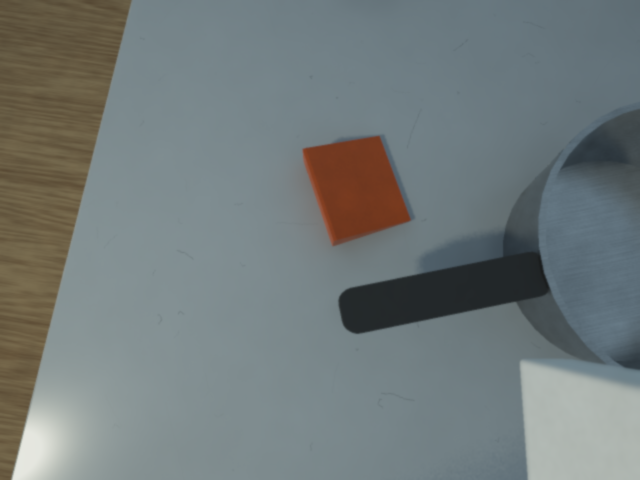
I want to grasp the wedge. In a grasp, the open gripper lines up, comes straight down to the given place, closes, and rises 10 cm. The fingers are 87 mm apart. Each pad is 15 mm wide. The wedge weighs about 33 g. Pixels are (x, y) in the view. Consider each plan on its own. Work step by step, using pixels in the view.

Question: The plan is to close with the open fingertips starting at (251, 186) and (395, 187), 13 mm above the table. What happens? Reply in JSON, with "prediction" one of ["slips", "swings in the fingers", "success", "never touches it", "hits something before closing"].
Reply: Way in: clear.
The fingers overlap it by 8 mm from their tips.
They meet a corner or a slope.
That's too steep for friction to hold.
Answer: {"prediction": "slips"}

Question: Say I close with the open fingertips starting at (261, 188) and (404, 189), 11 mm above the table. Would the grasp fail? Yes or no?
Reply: Way in: clear.
The fingers overlap it by 10 mm from their tips.
They meet a corner or a slope.
That's too steep for friction to hold.
Answer: Yes
